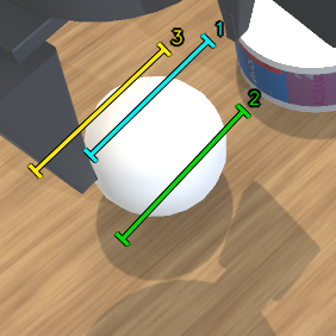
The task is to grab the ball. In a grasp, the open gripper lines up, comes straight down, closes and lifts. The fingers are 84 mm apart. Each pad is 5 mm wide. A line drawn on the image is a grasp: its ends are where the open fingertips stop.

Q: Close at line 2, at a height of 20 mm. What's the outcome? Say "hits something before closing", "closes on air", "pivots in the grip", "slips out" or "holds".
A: holds
